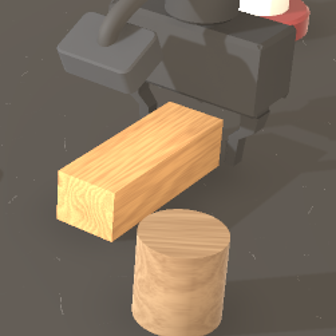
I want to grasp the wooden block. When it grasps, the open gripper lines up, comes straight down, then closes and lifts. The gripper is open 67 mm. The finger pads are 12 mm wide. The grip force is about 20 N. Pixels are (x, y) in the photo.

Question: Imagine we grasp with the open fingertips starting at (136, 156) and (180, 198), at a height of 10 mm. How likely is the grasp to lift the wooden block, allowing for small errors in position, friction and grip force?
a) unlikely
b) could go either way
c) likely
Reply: b
